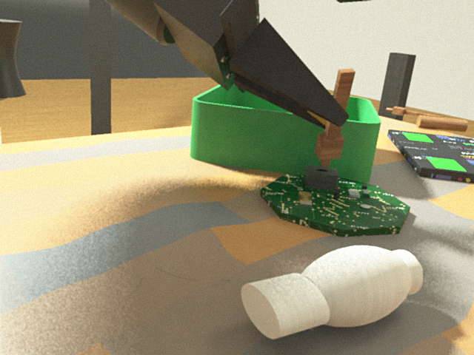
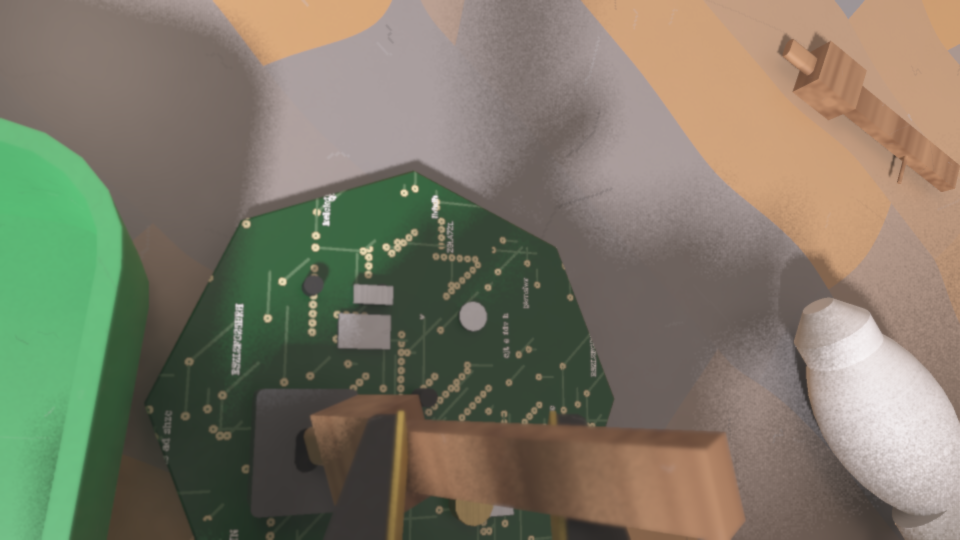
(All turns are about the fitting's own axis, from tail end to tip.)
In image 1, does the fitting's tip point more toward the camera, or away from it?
away
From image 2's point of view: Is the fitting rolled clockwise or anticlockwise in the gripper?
anticlockwise
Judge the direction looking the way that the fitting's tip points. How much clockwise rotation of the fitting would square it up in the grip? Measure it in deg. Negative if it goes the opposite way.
20
